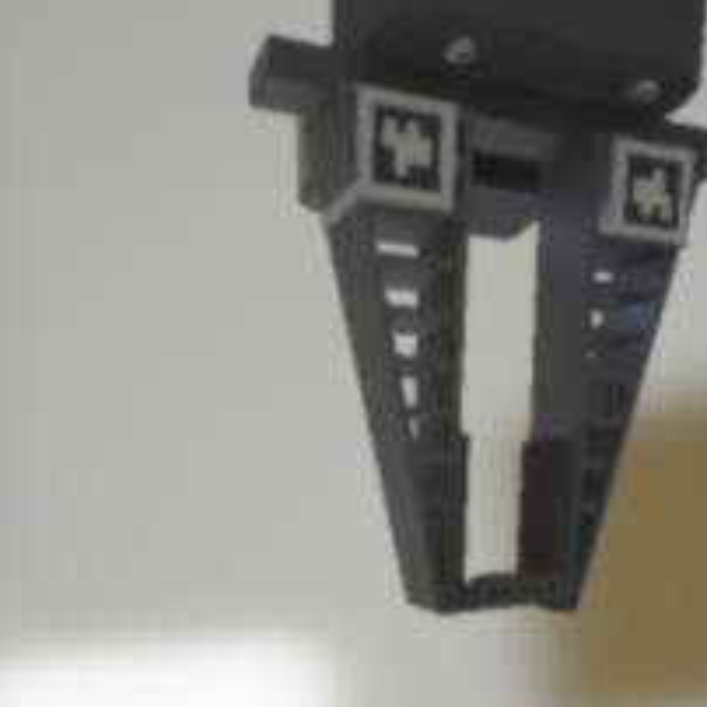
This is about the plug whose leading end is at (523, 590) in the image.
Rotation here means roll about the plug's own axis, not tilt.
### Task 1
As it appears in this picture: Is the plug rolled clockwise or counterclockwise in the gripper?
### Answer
Counterclockwise
